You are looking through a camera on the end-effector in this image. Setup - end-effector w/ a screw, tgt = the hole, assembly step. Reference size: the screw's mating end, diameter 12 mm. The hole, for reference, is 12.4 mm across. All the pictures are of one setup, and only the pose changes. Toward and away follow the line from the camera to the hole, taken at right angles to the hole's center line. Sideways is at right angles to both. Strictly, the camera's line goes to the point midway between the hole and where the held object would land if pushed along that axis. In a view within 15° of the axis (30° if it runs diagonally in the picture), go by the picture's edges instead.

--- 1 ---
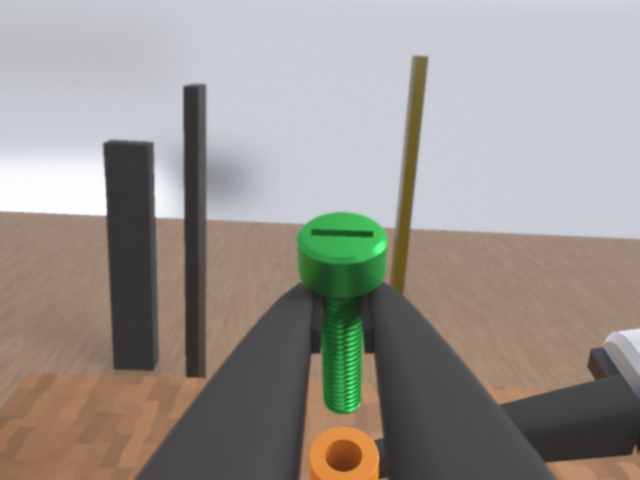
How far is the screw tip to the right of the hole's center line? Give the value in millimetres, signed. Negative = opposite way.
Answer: -0.1
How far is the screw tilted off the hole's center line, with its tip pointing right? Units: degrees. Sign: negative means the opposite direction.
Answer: -1
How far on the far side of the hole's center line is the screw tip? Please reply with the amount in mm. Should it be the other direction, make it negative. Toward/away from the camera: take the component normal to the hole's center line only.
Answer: 2.0
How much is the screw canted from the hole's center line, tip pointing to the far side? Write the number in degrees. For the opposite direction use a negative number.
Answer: 0
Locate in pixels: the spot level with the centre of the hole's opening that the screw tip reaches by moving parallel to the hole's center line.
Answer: [343, 450]

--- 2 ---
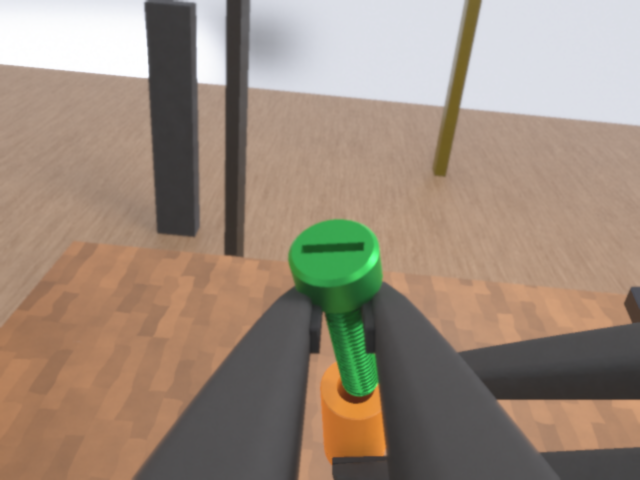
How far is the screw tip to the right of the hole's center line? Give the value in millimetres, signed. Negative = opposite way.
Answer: 1.5
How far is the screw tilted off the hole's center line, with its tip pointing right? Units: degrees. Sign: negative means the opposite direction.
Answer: 7
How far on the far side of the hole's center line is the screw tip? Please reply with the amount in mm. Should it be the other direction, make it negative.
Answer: -0.6
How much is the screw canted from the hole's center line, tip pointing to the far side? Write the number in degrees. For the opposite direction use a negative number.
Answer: 0
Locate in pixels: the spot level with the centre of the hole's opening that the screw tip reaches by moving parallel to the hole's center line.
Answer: [360, 388]

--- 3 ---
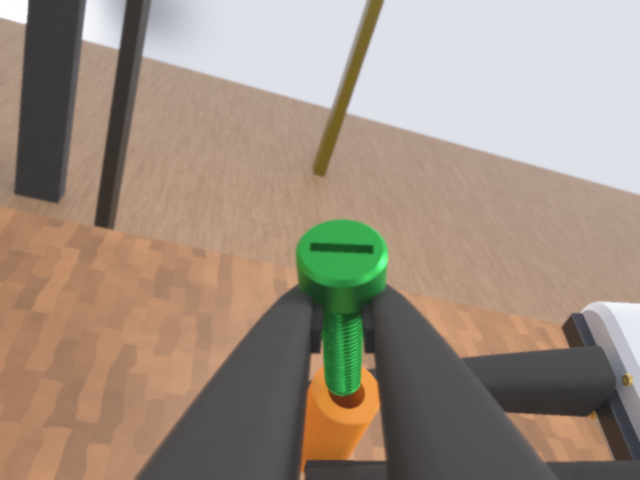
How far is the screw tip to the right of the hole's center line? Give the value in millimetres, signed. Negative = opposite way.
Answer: -2.6
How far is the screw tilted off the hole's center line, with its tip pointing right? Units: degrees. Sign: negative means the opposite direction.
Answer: 13
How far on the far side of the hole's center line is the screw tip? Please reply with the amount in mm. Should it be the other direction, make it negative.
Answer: 0.6
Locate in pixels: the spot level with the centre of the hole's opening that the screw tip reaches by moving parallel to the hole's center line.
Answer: [340, 385]

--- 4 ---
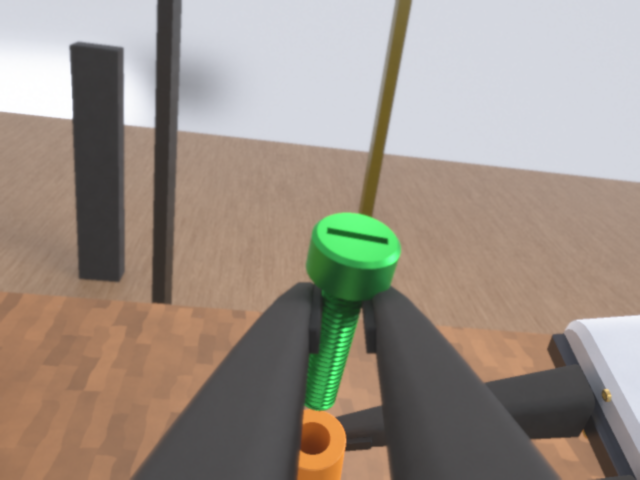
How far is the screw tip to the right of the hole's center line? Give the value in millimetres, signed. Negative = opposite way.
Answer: 0.5
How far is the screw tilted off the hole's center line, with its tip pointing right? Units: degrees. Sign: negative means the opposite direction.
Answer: -7
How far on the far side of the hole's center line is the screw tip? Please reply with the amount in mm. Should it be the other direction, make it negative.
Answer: -2.1
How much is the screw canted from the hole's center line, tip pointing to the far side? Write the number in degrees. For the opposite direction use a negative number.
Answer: -7
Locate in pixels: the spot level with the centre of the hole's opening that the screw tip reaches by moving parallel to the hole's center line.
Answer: [313, 443]

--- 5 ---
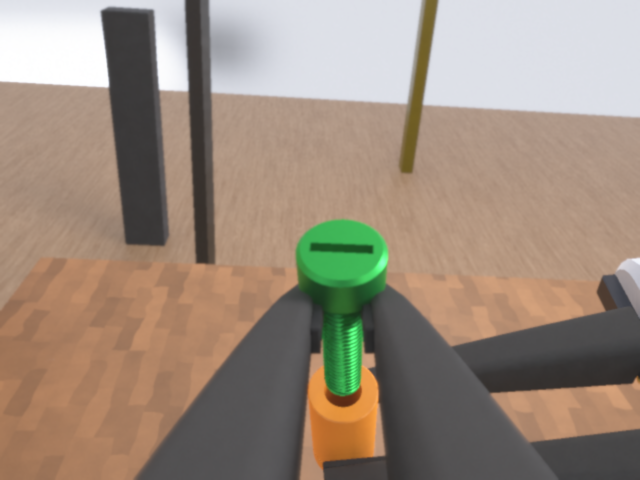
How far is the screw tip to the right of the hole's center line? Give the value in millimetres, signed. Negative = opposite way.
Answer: 0.0
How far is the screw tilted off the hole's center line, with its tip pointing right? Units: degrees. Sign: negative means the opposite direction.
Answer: 0
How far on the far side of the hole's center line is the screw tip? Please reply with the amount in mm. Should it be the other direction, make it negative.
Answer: 0.0
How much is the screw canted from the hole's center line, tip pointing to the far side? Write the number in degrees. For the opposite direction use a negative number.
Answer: 0
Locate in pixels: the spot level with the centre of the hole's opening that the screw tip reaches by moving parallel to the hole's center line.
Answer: [342, 390]
